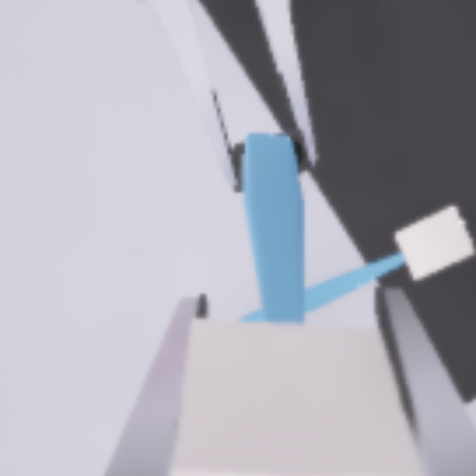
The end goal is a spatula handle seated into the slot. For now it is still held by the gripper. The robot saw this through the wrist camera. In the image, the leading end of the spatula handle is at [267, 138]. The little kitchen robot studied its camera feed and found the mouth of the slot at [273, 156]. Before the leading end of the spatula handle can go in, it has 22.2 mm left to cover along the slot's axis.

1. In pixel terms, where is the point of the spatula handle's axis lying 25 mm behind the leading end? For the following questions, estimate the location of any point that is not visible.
[270, 162]
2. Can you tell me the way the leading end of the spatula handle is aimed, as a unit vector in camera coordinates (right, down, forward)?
[-0.01, -0.33, 0.95]
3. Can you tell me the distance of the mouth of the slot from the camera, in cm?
26.4 cm
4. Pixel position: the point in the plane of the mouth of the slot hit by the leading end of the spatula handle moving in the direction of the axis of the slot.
[261, 146]
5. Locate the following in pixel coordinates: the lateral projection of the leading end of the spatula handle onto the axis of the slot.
[280, 150]
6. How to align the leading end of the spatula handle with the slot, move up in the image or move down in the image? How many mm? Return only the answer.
3.4 mm down
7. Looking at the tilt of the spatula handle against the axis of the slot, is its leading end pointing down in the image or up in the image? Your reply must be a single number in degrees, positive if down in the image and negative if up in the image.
-21
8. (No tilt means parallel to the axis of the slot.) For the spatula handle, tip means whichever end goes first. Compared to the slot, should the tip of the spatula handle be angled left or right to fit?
Left.
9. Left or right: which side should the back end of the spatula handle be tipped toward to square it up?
Right
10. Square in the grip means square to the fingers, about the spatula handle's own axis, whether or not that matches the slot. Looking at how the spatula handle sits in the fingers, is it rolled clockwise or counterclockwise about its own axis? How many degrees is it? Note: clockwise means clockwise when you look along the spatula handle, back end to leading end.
7° clockwise
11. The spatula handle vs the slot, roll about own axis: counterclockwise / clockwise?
Clockwise
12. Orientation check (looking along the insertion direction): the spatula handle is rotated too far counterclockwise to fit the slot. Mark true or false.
False
